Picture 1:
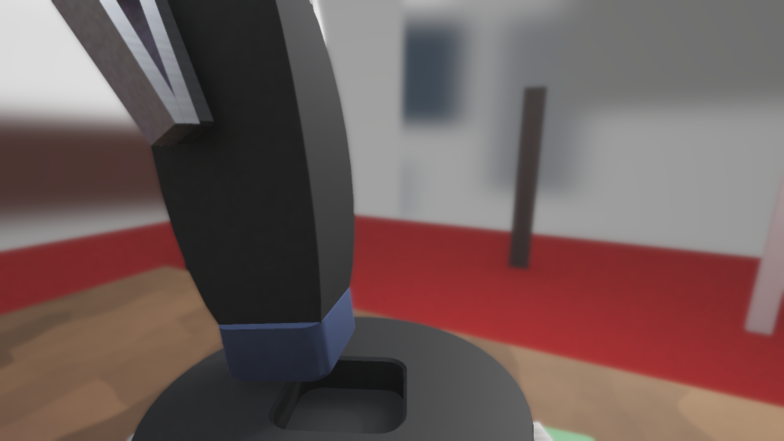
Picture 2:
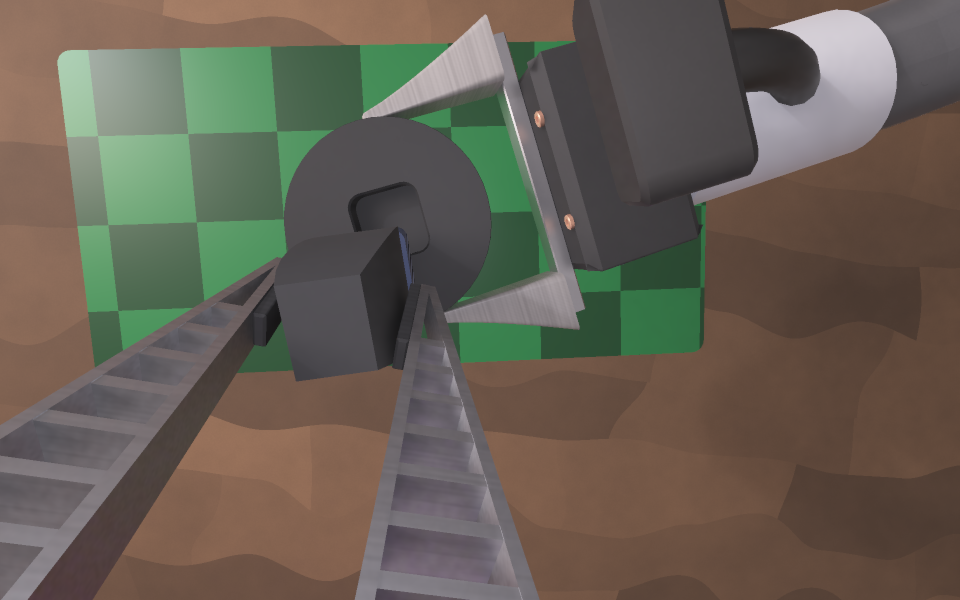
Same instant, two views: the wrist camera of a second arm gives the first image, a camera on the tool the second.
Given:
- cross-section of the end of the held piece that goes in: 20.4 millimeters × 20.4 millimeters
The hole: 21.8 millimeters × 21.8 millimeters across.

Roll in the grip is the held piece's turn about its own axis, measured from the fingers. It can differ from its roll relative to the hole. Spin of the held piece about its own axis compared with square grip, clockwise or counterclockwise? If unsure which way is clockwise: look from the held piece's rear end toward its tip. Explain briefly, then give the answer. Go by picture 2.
Across its tip, its midline runs from (373, 231) to (384, 291)
Square in the fingers, that would run from (383, 231) to (374, 291)
So it's rolled about 19° counterclockwise
Final answer: counterclockwise
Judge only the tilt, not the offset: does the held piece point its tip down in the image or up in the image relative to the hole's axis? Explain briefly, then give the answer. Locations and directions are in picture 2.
Tip at (378, 261)
50 mm back along its center line: (348, 301)
If it were straight, that would be at (327, 278)
The difference has a component of 23.2 px down in the image
At about 4.54 px/mm, that's 23.2 / 4.54 = 5.1 mm
Its rear end leans asin(5.1 / 50) = 6° that way, so its tip points up in the image
Final answer: up
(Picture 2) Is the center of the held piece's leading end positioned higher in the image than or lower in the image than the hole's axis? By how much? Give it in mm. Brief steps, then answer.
Tip at (378, 261), hole at (389, 223)
Gap along the axis ≈ 3.8 mm
Pushed straight in, it lands at (381, 260)
Its miss has a component of 37.2 px down in the image
Scale that way ≈ 3.14 px/mm
Offset = 37.2 / 3.14 = 11.8 mm
Final answer: lower, 11.8 mm
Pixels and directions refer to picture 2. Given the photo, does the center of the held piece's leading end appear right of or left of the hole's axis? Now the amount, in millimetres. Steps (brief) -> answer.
Tip at (378, 261), hole at (389, 223)
Gap along the axis ≈ 3.8 mm
Pushed straight in, it lands at (381, 260)
Its miss has a component of 8.5 px left
Scale that way ≈ 3.11 px/mm
Offset = 8.5 / 3.11 = 2.7 mm
Final answer: left, 2.7 mm
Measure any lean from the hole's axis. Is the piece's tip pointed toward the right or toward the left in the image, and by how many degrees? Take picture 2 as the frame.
Toward the left, 5°
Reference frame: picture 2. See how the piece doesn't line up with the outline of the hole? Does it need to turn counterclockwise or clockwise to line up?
counterclockwise
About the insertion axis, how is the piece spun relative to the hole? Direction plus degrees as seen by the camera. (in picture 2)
CW 8°
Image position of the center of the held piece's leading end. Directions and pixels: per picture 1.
(298, 351)
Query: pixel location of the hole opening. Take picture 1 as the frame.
(345, 387)
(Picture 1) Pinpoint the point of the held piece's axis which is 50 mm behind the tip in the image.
(253, 96)
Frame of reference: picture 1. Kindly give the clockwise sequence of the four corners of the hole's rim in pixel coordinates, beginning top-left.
(305, 356), (404, 359), (402, 431), (264, 426)
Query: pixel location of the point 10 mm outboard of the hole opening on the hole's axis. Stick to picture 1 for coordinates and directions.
(344, 336)
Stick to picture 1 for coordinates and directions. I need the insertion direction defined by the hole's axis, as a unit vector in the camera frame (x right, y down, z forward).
[-0.01, 0.99, 0.12]
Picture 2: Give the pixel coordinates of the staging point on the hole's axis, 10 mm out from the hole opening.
(382, 223)
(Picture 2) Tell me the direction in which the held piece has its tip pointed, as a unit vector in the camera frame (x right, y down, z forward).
[-0.06, -0.25, 0.97]
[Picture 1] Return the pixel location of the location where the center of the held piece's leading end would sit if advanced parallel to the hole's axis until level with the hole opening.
(298, 368)
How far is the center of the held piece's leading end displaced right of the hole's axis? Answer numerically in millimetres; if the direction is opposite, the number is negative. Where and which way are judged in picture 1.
-8.9
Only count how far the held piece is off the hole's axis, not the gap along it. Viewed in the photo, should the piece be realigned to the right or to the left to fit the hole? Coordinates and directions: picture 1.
Right
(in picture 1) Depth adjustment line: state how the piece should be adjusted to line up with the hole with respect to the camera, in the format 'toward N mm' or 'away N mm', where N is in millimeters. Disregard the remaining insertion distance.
toward 8.2 mm
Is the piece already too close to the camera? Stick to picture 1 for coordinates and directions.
No
